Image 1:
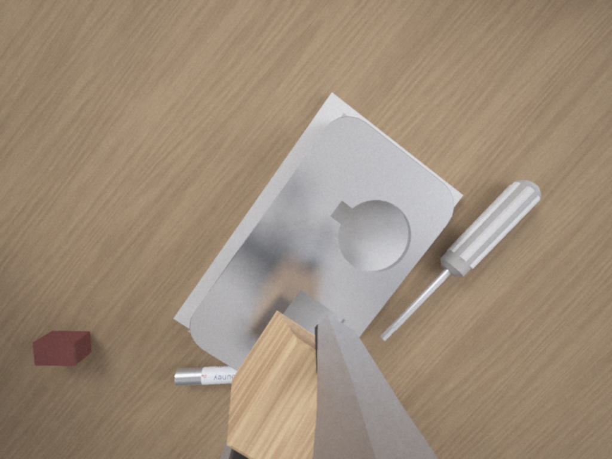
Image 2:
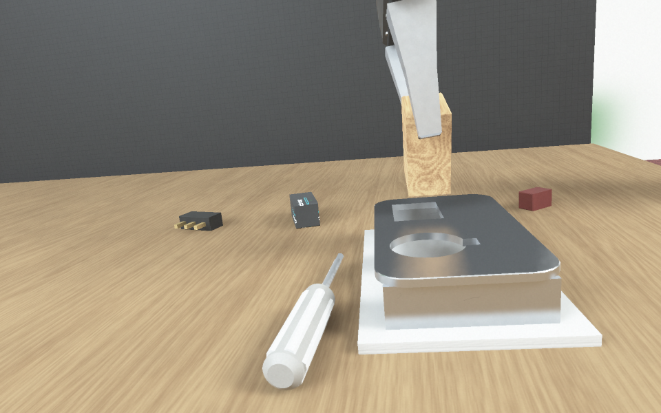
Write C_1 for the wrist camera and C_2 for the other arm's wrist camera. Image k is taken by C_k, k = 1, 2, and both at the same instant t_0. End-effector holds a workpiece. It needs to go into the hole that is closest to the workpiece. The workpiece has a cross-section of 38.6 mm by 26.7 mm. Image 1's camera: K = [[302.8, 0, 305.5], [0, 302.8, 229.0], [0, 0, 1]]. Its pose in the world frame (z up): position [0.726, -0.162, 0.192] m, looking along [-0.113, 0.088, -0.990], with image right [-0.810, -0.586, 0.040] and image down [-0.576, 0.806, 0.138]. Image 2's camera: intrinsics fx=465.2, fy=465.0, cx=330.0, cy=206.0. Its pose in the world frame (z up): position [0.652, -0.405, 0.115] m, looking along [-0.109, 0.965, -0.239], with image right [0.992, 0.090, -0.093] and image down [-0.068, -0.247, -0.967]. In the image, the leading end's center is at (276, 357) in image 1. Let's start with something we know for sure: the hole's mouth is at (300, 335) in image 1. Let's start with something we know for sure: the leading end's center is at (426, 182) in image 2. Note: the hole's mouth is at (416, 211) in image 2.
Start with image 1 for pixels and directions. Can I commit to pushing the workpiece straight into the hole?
No. Tilt the workpiece's rear end 9° left and 14° to the far side, pivoting on its leading end. Shift the workpiece 12.6 mm right and 3.5 mm to the near side. Then push it straight in.
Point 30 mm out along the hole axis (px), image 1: (302, 366)
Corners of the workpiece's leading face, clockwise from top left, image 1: (277, 313), (315, 338), (276, 402), (235, 377)
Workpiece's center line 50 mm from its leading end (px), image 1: (293, 402)
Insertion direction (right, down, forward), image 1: [-0.04, -0.14, 0.99]
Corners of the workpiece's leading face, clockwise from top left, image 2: (406, 172), (440, 169), (448, 194), (410, 197)
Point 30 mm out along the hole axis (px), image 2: (413, 167)
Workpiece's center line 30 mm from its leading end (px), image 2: (425, 142)
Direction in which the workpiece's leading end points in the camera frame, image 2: [0.12, 0.86, 0.50]
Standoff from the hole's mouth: 16.8 mm
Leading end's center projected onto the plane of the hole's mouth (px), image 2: (427, 206)
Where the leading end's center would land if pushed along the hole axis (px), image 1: (278, 340)
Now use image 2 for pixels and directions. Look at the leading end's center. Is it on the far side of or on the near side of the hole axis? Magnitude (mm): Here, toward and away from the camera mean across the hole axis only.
Far side, 10.6 mm
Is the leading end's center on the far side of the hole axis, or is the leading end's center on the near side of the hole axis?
Far side
